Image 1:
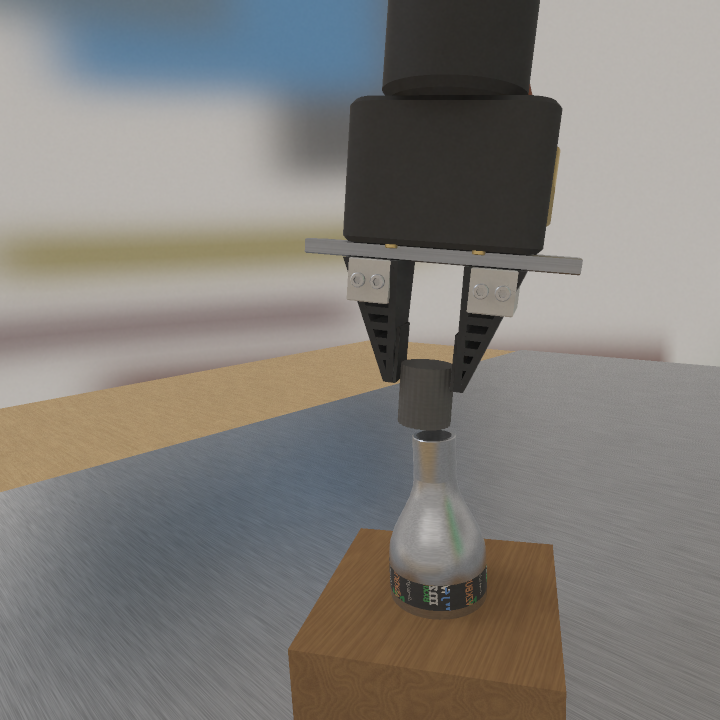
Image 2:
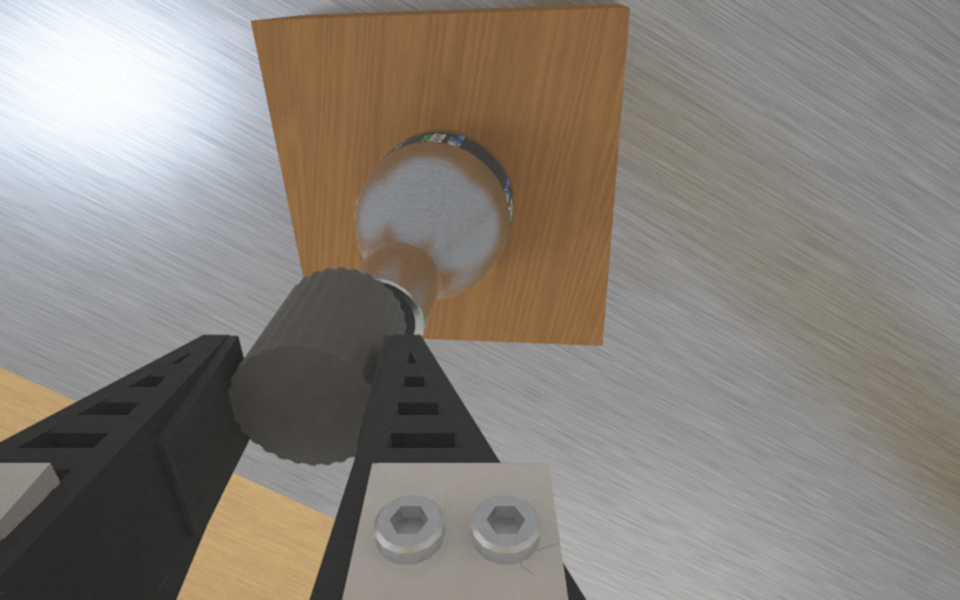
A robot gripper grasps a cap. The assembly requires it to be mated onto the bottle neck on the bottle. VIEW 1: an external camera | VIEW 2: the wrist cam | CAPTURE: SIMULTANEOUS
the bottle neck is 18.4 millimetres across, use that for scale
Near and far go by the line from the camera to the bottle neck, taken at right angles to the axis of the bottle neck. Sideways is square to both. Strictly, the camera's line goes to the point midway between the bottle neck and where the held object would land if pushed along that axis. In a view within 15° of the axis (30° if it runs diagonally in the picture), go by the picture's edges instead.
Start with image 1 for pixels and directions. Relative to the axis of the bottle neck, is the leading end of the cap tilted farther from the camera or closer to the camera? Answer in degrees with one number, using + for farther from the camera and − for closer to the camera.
1
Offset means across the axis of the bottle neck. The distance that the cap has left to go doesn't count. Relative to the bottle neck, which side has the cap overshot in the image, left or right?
Left
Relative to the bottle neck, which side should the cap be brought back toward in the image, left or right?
Right
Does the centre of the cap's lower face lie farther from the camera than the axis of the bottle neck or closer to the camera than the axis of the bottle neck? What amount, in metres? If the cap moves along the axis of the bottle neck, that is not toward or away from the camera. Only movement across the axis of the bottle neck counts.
0.003 m farther
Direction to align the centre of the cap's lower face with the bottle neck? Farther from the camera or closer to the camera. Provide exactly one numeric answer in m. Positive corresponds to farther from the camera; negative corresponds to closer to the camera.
-0.003
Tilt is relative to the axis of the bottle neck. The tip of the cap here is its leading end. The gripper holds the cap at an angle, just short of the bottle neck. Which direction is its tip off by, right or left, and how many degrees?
Left, 5 degrees
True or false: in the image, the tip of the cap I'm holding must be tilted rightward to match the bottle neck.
True
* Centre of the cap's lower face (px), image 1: (423, 422)
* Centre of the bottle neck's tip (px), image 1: (433, 435)
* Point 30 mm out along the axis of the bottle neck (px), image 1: (432, 365)
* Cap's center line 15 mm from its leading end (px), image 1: (426, 388)
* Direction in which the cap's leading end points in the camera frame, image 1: [-0.04, 0.98, 0.20]
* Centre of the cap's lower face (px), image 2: (345, 321)
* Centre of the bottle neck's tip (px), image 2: (378, 320)
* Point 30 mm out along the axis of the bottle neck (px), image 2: (322, 421)
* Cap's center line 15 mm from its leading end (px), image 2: (324, 368)
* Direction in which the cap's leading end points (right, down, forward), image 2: [0.03, -0.48, 0.88]
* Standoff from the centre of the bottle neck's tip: 0.005 m
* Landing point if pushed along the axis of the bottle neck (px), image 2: (354, 309)
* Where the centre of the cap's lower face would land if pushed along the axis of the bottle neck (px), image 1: (424, 432)
